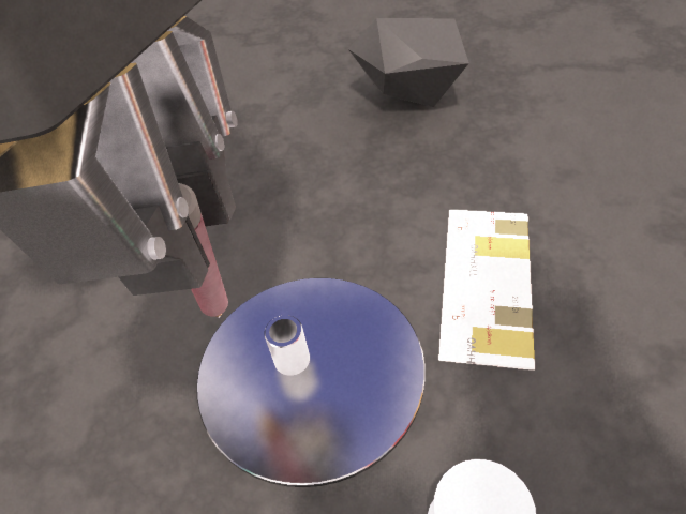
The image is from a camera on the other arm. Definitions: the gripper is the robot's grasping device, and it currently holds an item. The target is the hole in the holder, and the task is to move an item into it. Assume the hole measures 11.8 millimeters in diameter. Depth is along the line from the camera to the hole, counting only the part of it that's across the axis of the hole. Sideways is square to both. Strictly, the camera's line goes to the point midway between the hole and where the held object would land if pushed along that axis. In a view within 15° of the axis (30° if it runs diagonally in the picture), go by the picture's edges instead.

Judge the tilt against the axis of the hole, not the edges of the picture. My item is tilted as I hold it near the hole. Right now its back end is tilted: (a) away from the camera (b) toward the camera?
b

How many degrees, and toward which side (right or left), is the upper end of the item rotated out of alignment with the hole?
2° to the right

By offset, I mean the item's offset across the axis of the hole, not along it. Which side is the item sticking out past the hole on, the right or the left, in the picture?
left

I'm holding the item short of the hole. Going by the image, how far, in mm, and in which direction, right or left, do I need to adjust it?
22 mm, right
